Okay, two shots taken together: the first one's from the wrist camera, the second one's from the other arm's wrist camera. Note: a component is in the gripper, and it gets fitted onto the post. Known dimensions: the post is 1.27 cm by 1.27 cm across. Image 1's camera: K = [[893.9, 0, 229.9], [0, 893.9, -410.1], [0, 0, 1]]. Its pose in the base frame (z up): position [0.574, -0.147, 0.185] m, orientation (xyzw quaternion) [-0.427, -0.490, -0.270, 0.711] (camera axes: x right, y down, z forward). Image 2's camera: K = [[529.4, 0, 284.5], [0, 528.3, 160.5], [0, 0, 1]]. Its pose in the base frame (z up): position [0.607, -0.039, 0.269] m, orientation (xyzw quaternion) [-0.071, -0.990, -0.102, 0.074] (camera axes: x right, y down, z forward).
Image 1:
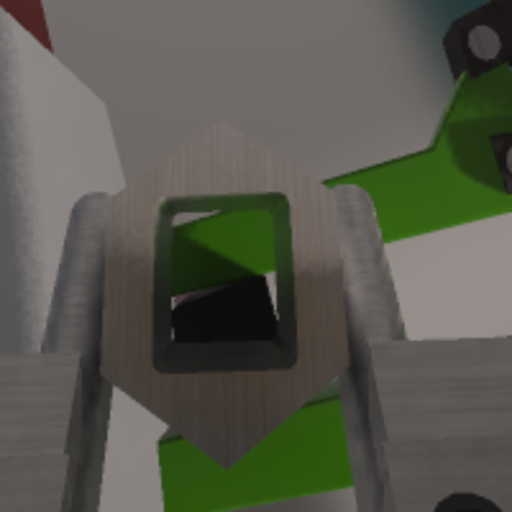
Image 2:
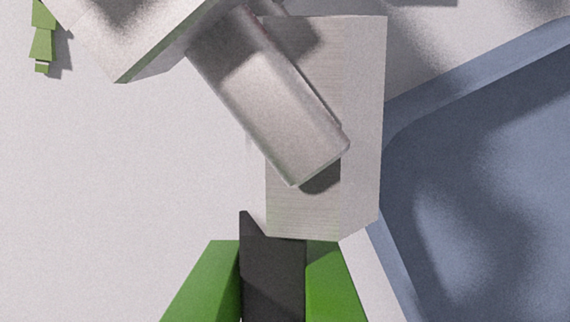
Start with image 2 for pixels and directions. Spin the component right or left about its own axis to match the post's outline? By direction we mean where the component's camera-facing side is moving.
Right
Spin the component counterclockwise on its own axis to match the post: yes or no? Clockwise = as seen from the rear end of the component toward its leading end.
Yes
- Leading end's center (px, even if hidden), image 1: x=223, y=274
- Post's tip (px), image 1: x=231, y=353
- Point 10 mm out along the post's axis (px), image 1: x=232, y=360
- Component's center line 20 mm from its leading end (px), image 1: x=223, y=276
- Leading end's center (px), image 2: x=311, y=216
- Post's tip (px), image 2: x=271, y=221
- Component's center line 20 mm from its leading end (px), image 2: x=312, y=115
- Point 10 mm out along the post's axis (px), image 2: x=270, y=172
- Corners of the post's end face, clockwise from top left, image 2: x=238, y=210, x=299, y=208, x=307, y=233, x=238, y=235
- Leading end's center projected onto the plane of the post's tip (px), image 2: x=311, y=222
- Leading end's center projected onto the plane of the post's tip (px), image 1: x=223, y=274
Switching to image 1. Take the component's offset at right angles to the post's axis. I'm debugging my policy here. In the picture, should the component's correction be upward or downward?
Downward
